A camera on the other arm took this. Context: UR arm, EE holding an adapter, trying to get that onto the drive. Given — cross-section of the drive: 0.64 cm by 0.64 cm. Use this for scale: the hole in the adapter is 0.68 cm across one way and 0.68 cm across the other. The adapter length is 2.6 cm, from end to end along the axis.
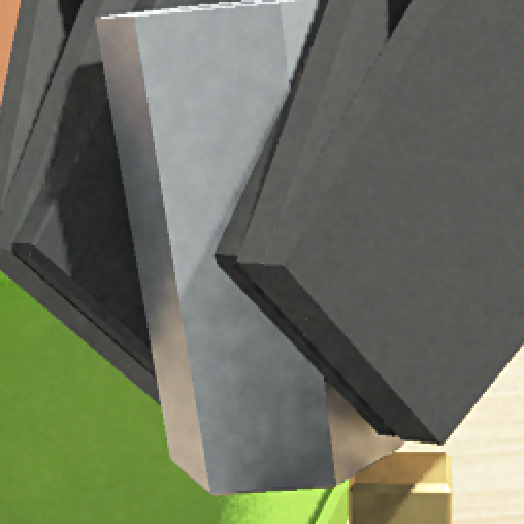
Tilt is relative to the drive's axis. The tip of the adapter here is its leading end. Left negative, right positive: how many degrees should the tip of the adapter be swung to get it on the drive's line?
-5°
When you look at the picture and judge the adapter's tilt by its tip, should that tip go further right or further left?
The tip should go further left.
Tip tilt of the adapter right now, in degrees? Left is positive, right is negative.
-5°
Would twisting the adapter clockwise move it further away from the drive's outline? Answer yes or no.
Yes
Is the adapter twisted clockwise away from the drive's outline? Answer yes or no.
Yes
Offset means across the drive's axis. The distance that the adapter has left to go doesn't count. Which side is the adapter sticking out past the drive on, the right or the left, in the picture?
left
